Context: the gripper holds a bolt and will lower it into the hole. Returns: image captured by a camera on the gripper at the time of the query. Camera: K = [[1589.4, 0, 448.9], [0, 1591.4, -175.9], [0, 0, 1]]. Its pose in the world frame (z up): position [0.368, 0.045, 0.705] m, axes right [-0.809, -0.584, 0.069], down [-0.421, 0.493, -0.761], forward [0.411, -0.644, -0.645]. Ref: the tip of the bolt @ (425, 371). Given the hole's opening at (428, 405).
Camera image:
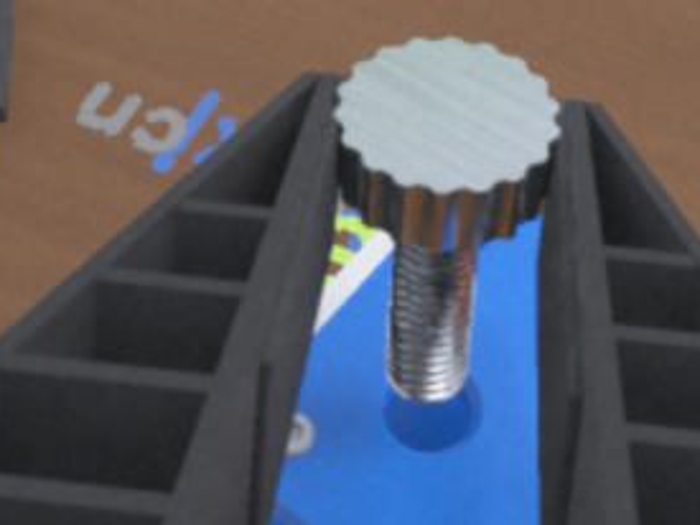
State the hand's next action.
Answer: Swing the bolt's rear end 8° toward the viewer, pivoting on its tip. Shift the bolt 0.6 mm to the right. Then push it straight in.

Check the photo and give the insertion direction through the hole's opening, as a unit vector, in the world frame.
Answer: [0.00, 0.00, -1.00]

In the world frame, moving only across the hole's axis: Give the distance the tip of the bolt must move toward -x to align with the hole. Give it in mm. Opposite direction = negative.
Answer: +0.4

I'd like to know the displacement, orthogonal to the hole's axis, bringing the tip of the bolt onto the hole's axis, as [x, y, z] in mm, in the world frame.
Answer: [-0.4, -0.6, 0.0]
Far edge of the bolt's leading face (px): (429, 339)
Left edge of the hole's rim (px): (384, 399)
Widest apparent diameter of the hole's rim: 89 px
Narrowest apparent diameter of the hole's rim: 82 px
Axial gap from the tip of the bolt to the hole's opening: 6.6 mm
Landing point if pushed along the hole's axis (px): (421, 407)
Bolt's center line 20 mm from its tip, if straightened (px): (439, 248)
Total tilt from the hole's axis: 8°
